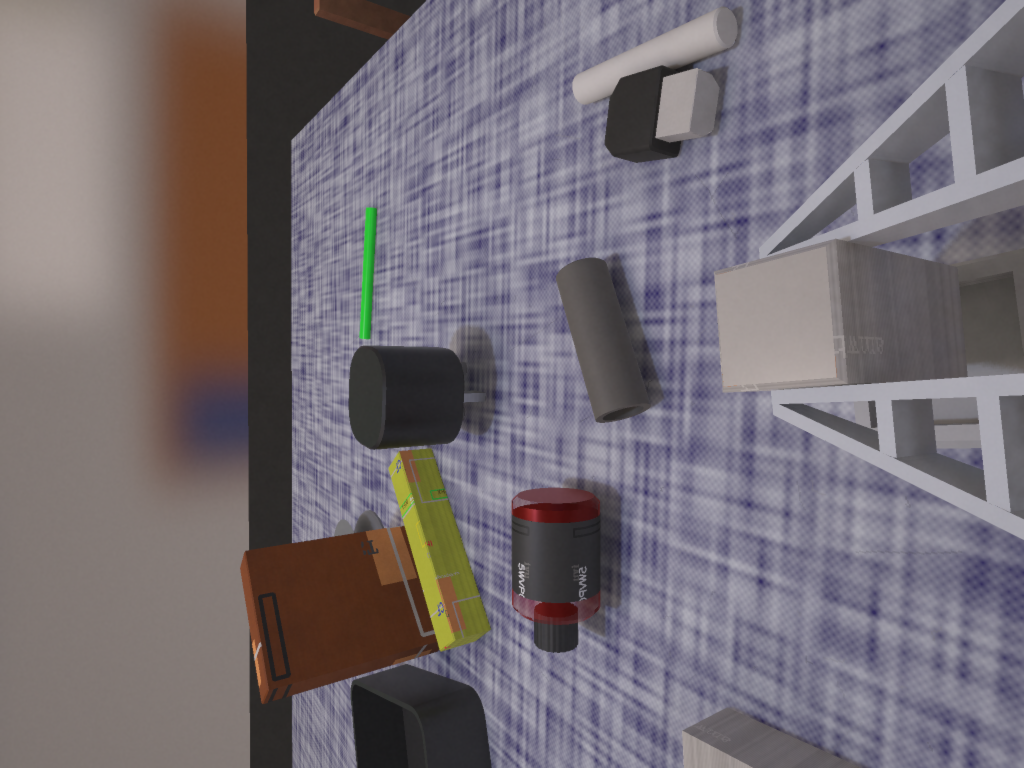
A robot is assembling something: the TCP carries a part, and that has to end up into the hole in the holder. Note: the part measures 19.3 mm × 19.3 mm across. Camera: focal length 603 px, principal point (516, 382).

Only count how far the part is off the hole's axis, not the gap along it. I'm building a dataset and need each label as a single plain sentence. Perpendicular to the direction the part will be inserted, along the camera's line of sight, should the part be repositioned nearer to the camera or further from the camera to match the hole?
It should be repositioned nearer to the camera.
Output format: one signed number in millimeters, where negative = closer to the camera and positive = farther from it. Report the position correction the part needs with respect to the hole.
-1.1
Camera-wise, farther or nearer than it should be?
Farther
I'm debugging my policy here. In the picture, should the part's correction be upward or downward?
Downward
